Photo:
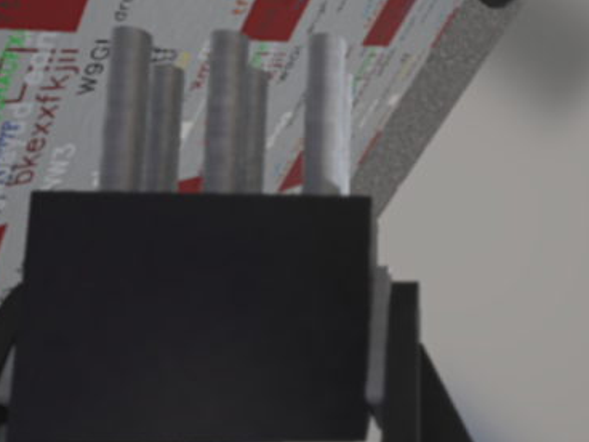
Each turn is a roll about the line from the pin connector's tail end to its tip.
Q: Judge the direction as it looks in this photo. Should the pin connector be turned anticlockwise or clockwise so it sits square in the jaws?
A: Anticlockwise
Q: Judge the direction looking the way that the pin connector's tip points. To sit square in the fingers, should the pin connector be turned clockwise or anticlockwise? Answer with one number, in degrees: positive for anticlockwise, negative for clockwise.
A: 4
